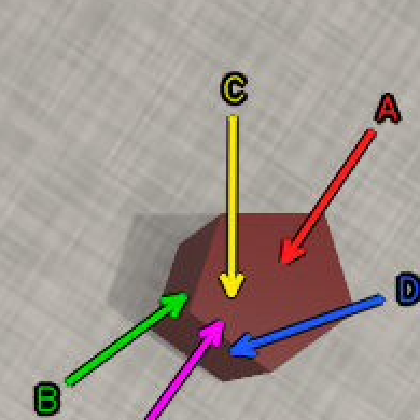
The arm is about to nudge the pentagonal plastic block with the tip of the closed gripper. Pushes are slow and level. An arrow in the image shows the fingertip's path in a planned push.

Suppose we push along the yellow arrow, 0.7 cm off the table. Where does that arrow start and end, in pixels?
From (232, 118) to (231, 293)

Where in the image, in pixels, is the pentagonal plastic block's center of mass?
(246, 296)

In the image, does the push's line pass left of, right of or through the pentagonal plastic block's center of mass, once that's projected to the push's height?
Through it

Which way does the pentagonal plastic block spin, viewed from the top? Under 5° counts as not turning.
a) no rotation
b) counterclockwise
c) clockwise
a
